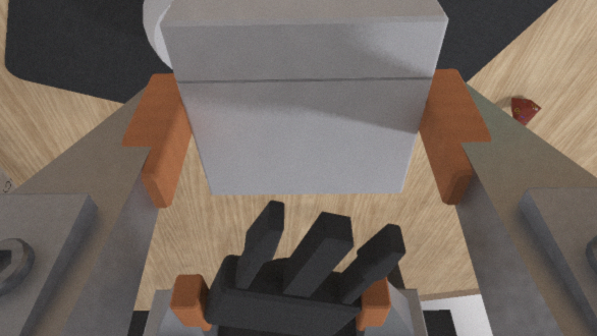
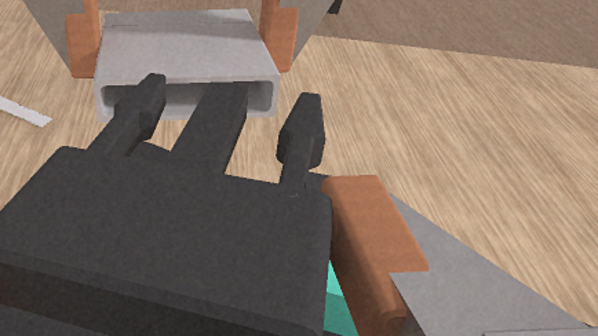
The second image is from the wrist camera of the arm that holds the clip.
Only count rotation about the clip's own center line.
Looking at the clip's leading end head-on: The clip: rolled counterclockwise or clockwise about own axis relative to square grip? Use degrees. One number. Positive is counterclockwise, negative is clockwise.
0
